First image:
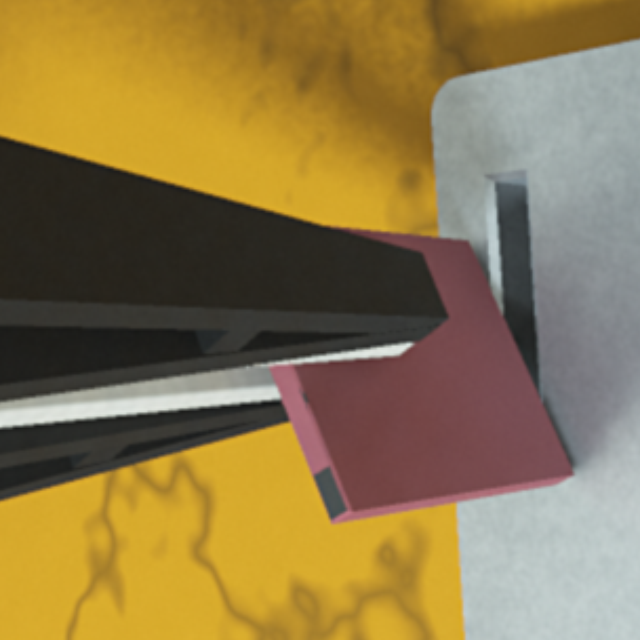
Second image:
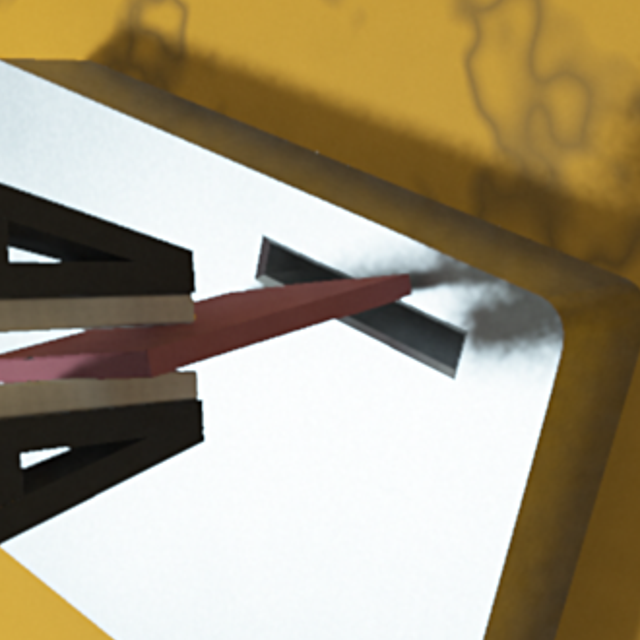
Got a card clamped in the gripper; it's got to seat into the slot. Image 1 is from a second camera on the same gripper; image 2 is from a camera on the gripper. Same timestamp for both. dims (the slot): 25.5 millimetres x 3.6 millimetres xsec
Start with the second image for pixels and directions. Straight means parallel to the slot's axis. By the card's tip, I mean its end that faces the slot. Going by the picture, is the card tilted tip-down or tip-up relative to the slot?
tip-up

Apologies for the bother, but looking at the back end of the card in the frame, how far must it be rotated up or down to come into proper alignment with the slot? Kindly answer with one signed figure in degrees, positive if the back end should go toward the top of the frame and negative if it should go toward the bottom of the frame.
+5°

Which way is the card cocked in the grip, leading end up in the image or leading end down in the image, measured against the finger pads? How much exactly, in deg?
Up, 10°

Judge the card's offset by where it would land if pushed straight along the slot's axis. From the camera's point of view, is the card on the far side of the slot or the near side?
The far side

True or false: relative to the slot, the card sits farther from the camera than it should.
True

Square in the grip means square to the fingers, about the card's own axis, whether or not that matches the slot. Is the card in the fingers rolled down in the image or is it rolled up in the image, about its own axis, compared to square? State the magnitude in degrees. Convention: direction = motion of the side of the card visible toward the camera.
0°

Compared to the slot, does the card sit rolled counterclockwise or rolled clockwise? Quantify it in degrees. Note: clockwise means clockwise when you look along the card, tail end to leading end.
Counterclockwise, 25°

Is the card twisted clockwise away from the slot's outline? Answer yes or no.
No
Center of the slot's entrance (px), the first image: [514, 317]
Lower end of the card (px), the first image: [512, 360]
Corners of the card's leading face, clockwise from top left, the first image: [453, 251], [469, 240], [575, 474], [557, 484]
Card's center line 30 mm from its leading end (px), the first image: [297, 365]
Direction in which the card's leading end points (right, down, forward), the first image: [0.51, 0.02, 0.86]
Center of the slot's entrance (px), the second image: [353, 303]
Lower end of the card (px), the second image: [317, 292]
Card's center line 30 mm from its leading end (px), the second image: [72, 363]
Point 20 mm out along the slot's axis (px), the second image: [200, 330]
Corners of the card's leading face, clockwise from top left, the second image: [232, 290], [410, 272], [414, 295], [235, 310]
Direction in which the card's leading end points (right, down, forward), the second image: [0.66, -0.21, 0.72]
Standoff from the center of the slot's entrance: 0.001 m
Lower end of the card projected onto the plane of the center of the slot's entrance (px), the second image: [324, 291]
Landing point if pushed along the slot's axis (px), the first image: [519, 359]
